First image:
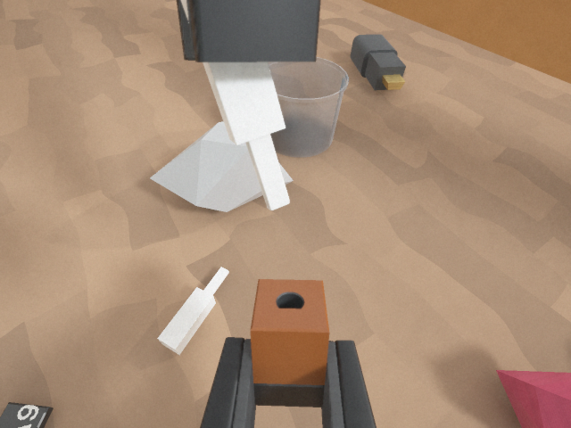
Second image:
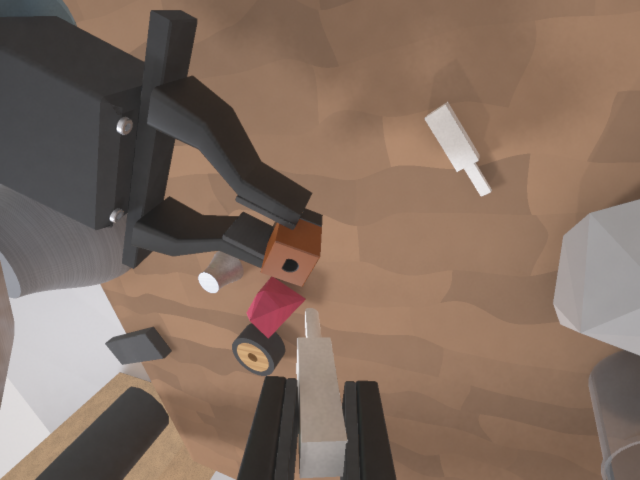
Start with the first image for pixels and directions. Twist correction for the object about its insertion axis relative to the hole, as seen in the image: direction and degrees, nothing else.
clockwise 20°

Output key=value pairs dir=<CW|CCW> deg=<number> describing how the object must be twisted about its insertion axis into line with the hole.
dir=CW deg=20

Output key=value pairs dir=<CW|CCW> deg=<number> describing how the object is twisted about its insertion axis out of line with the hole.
dir=CCW deg=20

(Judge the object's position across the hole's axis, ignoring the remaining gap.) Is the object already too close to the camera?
No

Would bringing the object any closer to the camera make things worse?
No

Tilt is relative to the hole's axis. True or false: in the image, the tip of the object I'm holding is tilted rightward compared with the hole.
True

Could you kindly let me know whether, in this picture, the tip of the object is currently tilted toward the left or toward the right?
The tip is tilted toward the right.

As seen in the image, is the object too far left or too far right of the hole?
Too far left
